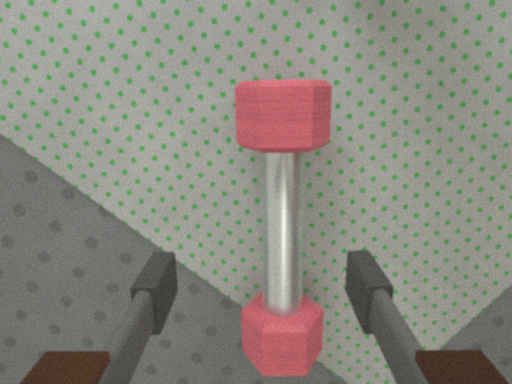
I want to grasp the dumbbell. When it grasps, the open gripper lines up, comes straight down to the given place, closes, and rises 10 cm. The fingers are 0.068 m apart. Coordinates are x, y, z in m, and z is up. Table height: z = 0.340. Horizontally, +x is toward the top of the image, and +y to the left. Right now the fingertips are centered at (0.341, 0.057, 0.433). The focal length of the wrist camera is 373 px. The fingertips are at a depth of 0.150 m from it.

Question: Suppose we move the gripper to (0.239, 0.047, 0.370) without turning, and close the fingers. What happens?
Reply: It slips out as the fingers close.

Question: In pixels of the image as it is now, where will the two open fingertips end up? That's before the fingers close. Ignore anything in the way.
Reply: (222, 371) and (329, 371)

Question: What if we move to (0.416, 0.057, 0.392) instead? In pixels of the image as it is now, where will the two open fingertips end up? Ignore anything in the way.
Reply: (186, 80) and (336, 78)

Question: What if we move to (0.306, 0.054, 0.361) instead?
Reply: (208, 268) and (319, 268)
